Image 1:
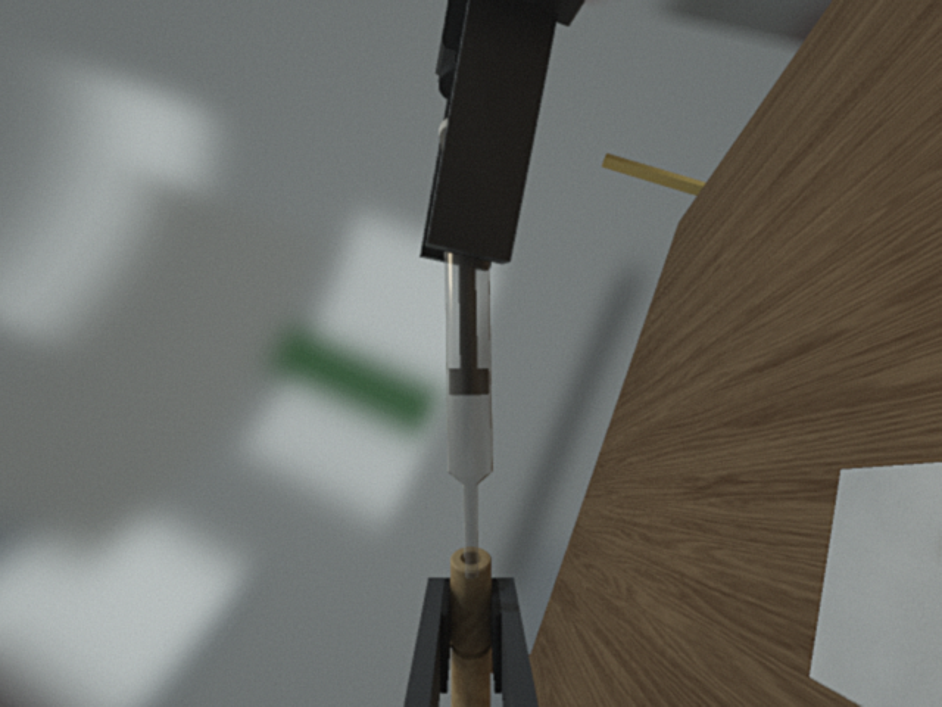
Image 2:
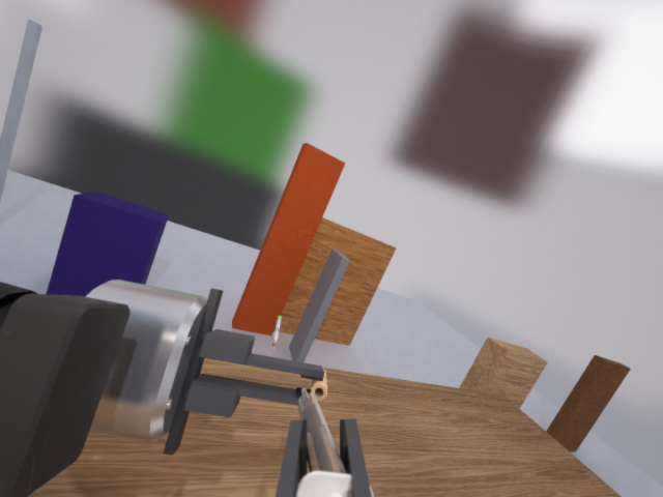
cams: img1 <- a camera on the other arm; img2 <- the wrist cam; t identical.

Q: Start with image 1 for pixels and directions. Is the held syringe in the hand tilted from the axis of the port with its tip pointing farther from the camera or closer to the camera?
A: closer
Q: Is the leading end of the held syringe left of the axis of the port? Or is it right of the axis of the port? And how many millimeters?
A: 0.2 mm right
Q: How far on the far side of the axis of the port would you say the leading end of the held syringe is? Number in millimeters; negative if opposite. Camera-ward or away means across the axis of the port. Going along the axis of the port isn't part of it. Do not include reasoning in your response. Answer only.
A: -9.5
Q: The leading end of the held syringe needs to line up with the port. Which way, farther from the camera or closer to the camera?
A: farther
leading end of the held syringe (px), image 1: (471, 575)
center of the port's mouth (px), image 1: (471, 557)
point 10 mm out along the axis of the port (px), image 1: (471, 520)
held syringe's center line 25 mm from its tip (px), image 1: (470, 465)
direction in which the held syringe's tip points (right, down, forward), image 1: [0.01, 1.00, -0.03]
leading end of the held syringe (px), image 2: (303, 390)
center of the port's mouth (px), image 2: (319, 392)
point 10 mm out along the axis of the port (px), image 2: (319, 397)
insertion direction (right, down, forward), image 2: [-0.04, 0.22, 0.97]
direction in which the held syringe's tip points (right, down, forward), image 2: [-0.18, 0.21, 0.96]
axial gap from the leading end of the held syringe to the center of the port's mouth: 1.9 mm
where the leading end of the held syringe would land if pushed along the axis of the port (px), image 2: (304, 389)
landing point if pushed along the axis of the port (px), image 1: (471, 583)
